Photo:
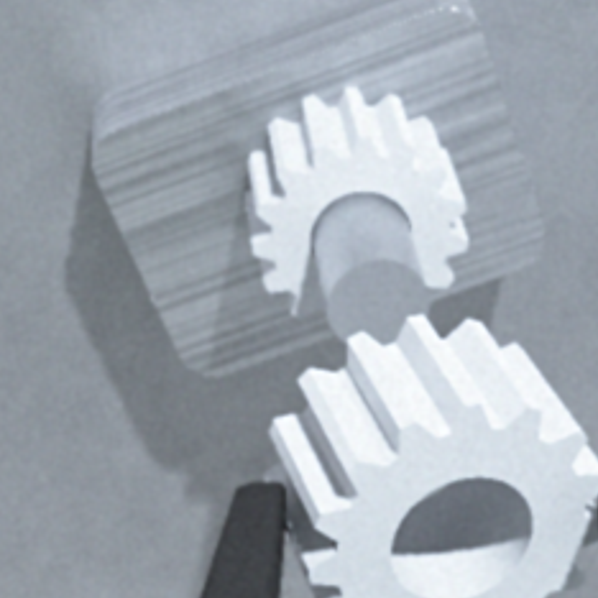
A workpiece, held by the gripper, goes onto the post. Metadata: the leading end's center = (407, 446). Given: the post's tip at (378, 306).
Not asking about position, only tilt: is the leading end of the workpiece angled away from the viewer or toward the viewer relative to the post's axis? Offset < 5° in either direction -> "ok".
ok

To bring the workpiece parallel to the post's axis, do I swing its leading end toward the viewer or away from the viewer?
away

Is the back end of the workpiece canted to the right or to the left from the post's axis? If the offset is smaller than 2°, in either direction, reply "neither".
right

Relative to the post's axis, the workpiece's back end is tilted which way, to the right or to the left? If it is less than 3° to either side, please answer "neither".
right

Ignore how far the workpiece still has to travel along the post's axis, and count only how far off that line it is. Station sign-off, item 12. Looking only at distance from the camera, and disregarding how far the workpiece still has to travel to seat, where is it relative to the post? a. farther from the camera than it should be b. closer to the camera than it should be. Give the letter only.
b

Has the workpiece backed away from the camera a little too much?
No

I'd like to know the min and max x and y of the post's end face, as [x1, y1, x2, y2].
[327, 259, 430, 351]

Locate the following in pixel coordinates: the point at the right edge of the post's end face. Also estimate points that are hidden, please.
(429, 293)

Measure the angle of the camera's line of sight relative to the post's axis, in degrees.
29.9°

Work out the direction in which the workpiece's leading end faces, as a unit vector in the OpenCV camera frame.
[-0.28, -0.55, 0.79]

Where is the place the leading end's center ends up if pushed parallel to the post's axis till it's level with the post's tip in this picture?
(347, 205)
